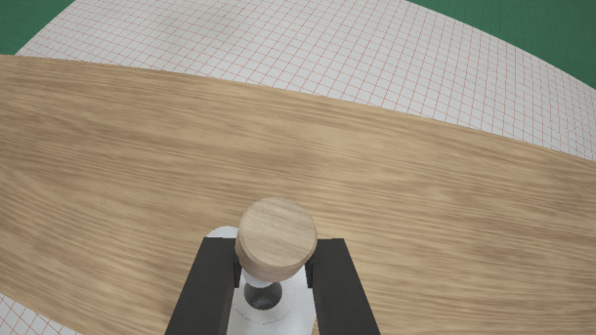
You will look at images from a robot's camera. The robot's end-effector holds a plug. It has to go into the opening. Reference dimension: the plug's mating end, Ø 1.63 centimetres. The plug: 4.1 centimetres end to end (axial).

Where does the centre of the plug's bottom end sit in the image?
[259, 270]
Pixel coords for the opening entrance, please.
[263, 291]
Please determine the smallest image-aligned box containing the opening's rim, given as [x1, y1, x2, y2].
[243, 273, 282, 310]
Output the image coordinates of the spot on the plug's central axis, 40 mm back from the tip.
[278, 232]
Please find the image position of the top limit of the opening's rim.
[263, 273]
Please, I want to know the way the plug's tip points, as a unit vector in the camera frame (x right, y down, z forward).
[-0.18, 0.54, 0.82]
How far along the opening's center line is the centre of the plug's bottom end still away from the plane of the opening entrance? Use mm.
Can't tell exactly when looking along the axis: about 12 to 29 mm. A look from the side would settle it.
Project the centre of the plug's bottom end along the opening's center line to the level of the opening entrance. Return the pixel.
[261, 284]
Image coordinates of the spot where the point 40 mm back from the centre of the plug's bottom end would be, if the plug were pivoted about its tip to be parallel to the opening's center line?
[255, 235]
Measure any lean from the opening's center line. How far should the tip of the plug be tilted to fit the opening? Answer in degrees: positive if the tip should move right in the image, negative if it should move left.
+9°
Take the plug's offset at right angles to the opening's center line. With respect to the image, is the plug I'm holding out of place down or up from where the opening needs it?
up
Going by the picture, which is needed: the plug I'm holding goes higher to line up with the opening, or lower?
lower
